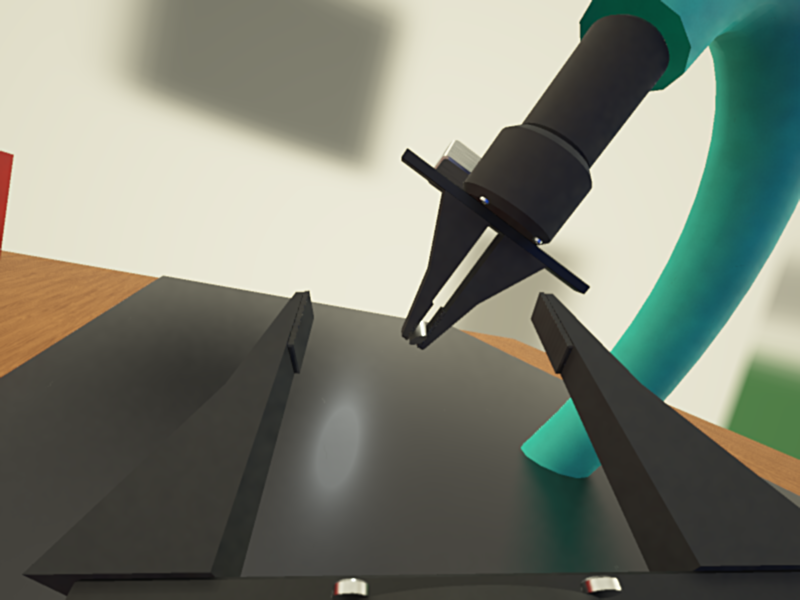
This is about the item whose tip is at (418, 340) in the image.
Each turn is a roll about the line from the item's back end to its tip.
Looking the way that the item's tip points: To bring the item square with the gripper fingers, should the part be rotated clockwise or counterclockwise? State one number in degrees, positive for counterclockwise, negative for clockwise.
-31
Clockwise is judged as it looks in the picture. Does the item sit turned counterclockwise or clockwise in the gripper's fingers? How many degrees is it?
Clockwise, 31 degrees
